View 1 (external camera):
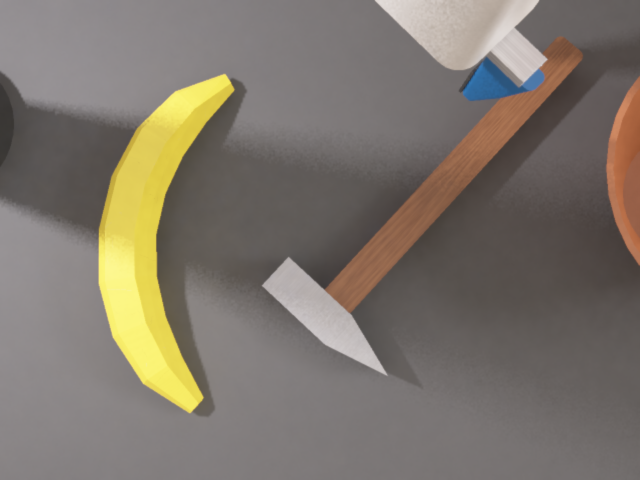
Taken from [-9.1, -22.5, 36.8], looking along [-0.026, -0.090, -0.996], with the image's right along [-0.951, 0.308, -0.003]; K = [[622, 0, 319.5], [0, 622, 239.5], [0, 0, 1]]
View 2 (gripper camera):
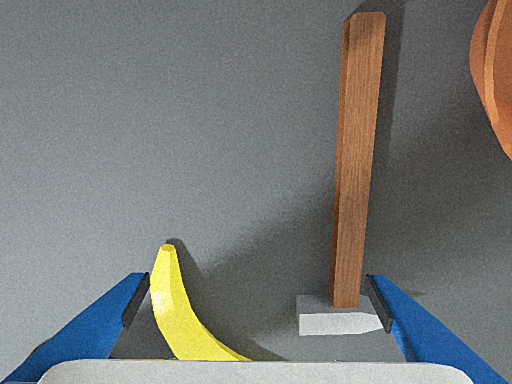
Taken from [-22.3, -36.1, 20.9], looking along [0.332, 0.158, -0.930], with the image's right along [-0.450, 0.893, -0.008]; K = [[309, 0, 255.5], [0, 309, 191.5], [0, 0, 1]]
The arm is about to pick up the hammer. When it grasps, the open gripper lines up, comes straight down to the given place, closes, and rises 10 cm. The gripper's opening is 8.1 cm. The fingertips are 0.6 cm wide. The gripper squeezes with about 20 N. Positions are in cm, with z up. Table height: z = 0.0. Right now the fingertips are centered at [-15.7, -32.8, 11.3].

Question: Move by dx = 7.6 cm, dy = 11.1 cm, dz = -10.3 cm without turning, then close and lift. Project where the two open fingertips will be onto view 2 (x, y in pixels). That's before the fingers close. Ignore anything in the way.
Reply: [287, 318] and [385, 319]

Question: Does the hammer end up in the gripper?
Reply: No
